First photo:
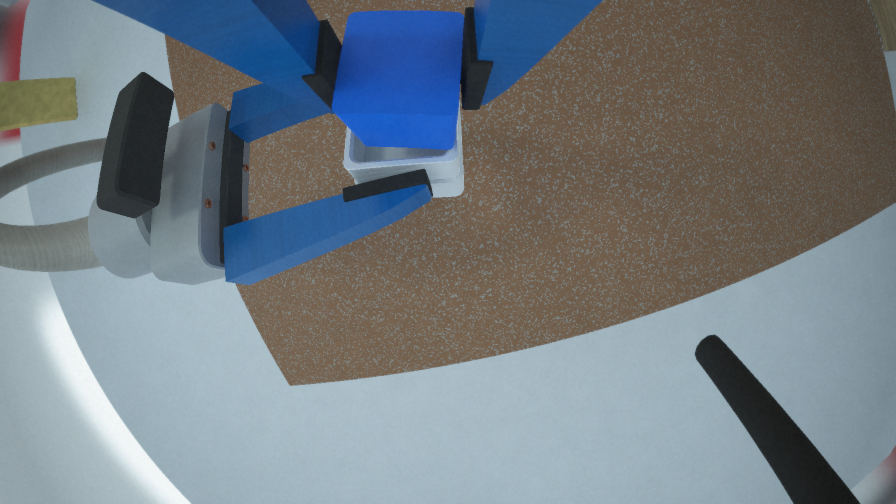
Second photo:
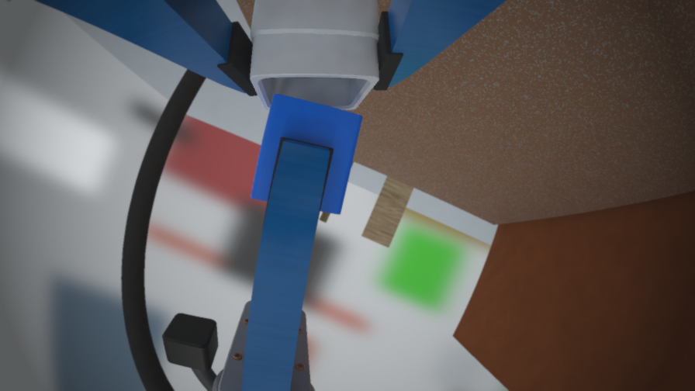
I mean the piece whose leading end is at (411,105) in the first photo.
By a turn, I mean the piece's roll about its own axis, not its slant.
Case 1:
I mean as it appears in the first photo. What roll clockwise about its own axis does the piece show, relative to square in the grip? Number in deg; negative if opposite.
6
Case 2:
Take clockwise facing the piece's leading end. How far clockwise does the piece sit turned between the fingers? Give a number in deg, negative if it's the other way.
-6
